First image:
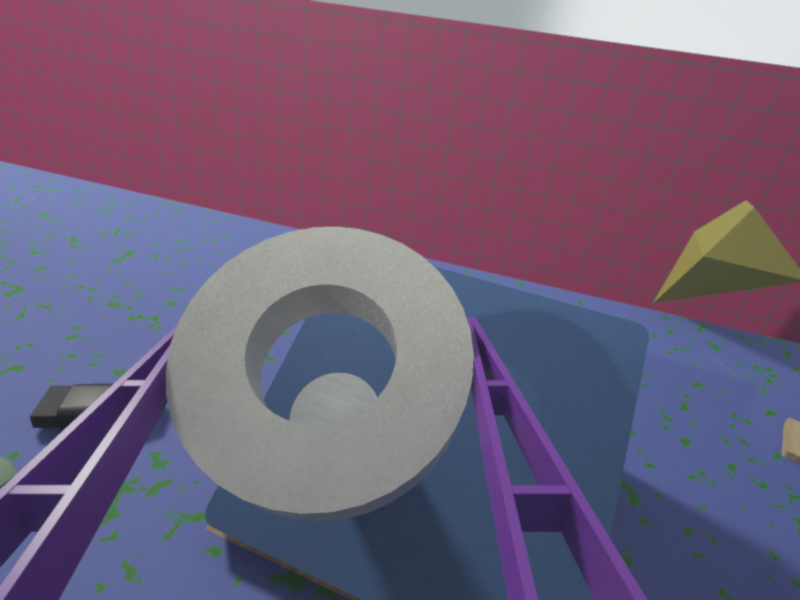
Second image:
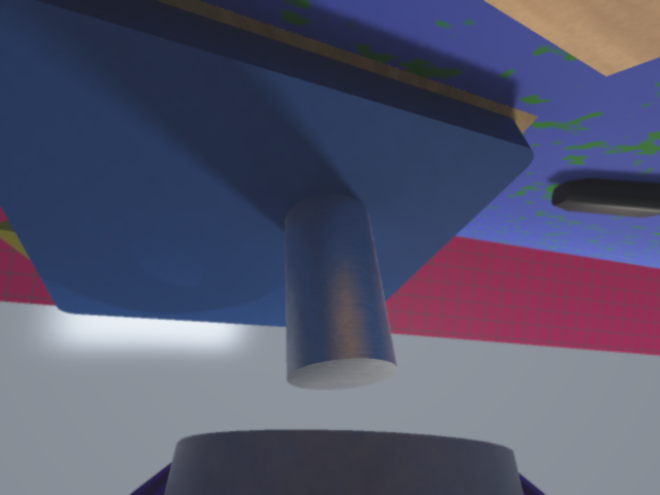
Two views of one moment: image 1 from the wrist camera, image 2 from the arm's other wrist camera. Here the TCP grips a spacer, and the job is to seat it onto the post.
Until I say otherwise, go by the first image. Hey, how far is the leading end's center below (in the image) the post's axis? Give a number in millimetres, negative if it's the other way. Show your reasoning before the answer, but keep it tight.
Leading end at [329, 373], post at [334, 416]
Gap along the axis ≈ 13.3 mm
Pushed straight on, it lands at [341, 391]
Its miss has a component of 24.6 px toward the top of the picture
Scale that way ≈ 3.84 px/mm
Offset = 24.6 / 3.84 = 6.4 mm
Final answer: -6.4

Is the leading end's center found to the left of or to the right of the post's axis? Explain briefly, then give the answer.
Leading end at [329, 373], post at [334, 416]
Gap along the axis ≈ 13.3 mm
Pushed straight on, it lands at [341, 391]
Its miss has a component of 5.1 px right
Scale that way ≈ 3.86 px/mm
Offset = 5.1 / 3.86 = 1.3 mm
Final answer: right

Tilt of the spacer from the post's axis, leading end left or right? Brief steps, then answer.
Leading end at [329, 373]
10 mm back along its center line: [323, 357]
If it were straight, that would be at [318, 357]
The difference has a component of 5.0 px right
At about 4.51 px/mm, that's 5.0 / 4.51 = 1.1 mm
Its back end leans asin(1.1 / 10) = 6° that way, so its leading end points left
Final answer: left
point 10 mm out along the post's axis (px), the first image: [325, 404]
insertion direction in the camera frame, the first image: [0.11, 0.48, 0.87]
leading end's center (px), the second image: [342, 451]
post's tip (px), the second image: [342, 375]
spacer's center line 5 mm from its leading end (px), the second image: [342, 481]
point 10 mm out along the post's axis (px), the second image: [347, 428]
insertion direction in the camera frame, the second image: [-0.08, -0.82, 0.56]
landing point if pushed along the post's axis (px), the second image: [336, 384]

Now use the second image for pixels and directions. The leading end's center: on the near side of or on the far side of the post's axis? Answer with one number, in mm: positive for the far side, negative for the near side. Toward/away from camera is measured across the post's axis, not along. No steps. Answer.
6.4

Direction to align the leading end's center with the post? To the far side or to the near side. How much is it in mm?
near side, 6.4 mm
